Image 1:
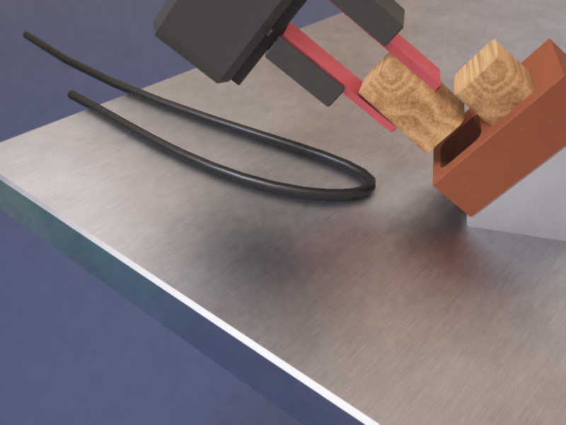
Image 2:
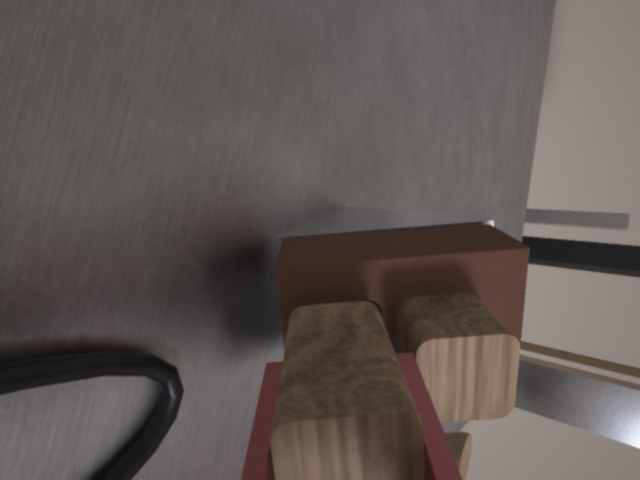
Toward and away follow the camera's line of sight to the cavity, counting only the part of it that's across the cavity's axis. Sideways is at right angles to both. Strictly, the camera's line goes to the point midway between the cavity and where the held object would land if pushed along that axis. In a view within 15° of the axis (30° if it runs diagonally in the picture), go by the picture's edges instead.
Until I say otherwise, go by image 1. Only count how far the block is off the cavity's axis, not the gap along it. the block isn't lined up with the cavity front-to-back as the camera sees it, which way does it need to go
forward, toward the camera
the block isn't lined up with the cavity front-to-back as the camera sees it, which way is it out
back, away from the camera
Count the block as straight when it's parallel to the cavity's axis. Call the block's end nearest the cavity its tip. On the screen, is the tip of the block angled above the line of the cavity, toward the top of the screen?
No
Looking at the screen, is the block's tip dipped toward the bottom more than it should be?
Yes
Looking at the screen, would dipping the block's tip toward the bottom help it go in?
No
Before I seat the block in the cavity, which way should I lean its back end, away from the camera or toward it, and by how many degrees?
Toward the camera, by 3 degrees.
